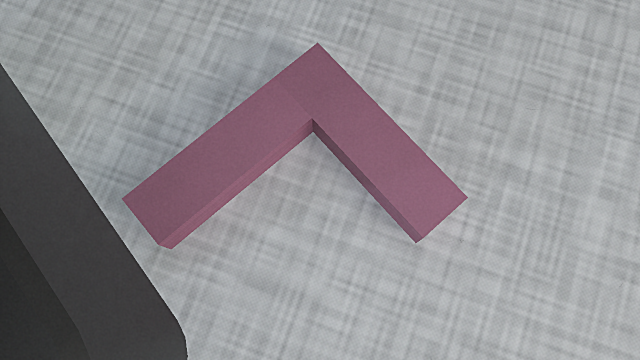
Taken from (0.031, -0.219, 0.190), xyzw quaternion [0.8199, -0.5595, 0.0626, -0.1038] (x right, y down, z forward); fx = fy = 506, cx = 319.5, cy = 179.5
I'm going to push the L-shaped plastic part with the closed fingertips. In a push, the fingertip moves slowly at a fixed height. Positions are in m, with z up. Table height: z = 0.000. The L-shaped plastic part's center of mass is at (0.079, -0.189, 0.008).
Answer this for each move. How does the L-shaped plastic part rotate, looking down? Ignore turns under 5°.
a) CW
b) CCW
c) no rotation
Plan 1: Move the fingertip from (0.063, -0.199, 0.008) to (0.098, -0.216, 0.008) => b
